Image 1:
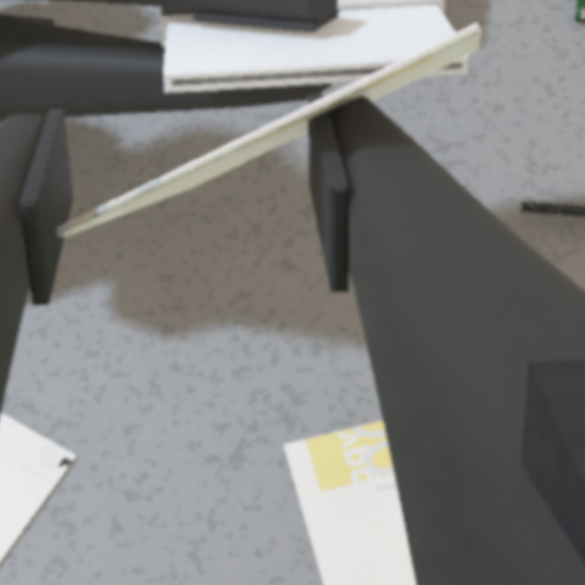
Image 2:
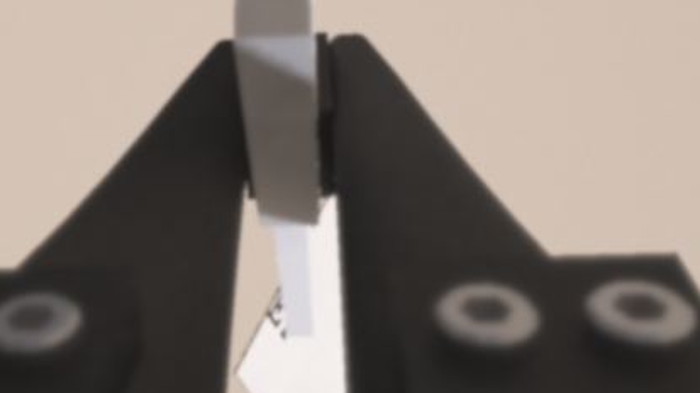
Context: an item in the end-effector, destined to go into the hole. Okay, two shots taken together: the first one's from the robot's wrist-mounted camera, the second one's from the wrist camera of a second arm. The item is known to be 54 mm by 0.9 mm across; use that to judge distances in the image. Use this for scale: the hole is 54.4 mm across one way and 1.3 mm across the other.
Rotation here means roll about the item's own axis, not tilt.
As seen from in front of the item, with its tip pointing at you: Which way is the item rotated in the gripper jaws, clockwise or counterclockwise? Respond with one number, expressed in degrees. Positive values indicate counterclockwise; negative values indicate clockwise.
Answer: -23.0

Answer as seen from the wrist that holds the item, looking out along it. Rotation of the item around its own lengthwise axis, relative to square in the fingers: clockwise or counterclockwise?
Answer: Counterclockwise

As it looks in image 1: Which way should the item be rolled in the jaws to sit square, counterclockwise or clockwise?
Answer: Clockwise
